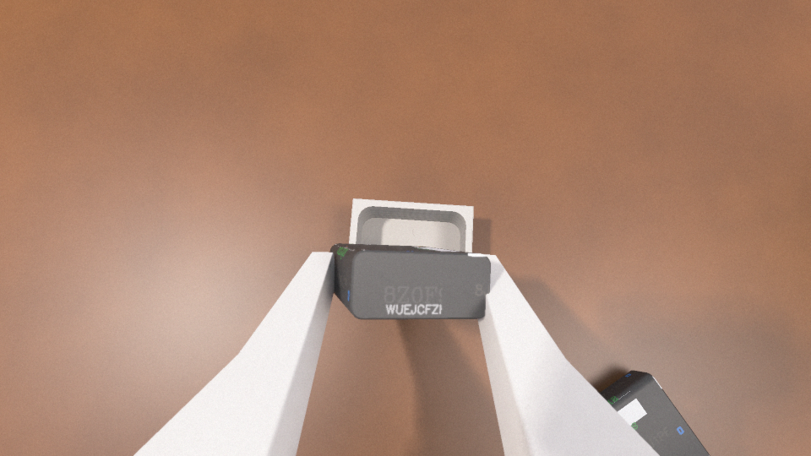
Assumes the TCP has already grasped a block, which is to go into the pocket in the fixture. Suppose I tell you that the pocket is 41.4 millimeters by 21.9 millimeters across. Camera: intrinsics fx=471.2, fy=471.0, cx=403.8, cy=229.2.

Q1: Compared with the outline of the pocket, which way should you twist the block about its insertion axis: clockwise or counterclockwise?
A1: Twist it clockwise.
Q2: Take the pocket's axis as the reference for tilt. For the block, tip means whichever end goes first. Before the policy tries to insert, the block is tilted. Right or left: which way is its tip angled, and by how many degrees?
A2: Left, 15 degrees
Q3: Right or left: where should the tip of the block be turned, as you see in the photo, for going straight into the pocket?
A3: right
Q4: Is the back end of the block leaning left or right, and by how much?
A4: Right, 15°
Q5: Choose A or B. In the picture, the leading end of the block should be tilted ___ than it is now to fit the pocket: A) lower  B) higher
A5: A
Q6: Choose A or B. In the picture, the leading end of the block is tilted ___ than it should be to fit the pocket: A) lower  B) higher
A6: B
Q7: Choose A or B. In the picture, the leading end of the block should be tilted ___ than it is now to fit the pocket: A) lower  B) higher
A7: A
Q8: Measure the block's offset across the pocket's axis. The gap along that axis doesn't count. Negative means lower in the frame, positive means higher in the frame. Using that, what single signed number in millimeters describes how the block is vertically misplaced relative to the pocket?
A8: -13 mm
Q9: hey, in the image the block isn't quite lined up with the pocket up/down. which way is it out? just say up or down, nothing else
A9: down
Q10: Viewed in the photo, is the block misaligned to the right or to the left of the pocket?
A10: Left
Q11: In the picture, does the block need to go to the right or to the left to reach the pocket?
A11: It needs to go to the right.
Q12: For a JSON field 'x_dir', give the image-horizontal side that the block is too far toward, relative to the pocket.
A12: left
